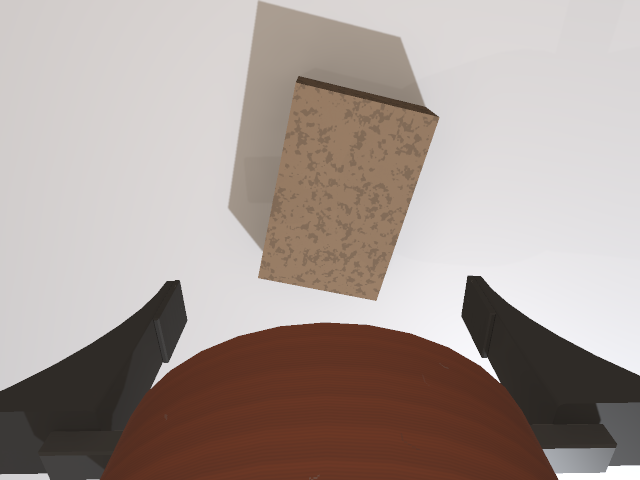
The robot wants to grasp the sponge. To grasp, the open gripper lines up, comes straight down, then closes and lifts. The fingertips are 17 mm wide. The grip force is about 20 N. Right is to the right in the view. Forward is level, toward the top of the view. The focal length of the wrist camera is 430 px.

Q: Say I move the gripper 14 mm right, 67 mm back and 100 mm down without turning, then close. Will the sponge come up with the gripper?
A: No.
